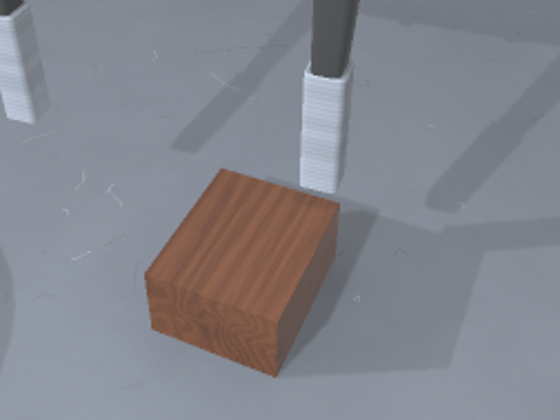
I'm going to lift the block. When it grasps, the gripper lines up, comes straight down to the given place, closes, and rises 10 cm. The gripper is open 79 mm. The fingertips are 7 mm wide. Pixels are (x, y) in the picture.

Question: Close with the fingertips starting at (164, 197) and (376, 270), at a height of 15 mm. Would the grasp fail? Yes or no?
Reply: No
